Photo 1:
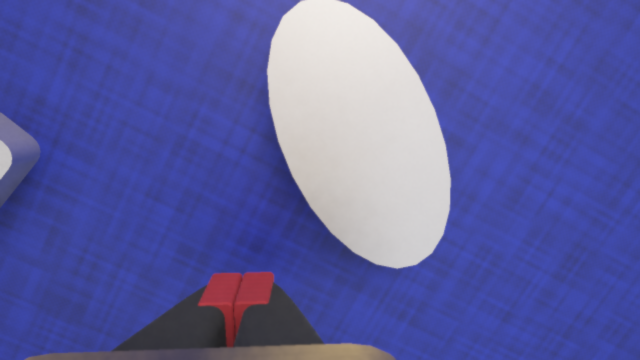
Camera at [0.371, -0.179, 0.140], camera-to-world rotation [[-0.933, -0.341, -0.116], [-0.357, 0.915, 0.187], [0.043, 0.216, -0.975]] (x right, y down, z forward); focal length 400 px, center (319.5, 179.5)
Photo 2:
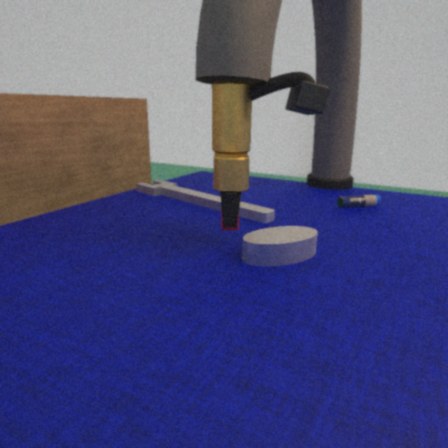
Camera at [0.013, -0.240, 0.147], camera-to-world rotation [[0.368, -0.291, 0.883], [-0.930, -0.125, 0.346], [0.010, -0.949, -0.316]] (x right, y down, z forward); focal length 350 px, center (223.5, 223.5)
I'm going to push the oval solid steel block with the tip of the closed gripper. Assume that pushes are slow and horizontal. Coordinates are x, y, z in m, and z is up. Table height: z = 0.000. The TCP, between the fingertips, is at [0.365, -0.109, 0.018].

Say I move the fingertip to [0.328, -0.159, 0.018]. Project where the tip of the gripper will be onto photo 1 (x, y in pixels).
[403, 200]

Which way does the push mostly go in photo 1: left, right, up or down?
right

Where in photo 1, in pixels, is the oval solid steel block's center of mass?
[357, 138]

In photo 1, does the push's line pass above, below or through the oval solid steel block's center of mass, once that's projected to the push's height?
Below it

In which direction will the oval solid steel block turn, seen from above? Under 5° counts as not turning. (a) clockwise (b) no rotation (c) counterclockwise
c
